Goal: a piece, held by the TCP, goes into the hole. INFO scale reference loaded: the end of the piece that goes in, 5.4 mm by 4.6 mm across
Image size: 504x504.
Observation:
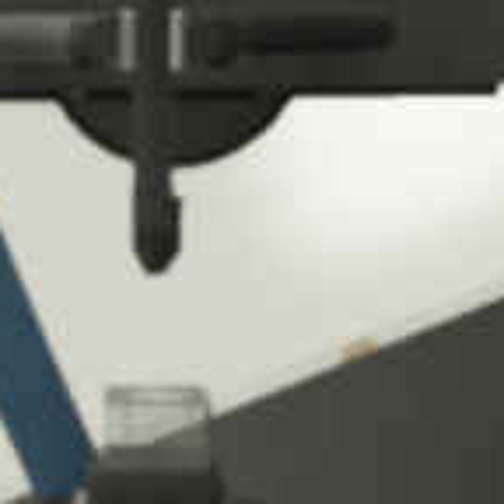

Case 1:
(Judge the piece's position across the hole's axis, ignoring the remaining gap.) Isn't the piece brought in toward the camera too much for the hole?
No
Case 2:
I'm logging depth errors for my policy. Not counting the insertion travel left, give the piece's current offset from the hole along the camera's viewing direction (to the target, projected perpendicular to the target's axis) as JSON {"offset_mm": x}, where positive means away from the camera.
{"offset_mm": 14}
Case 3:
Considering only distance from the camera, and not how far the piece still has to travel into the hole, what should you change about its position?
Move it closer to the camera
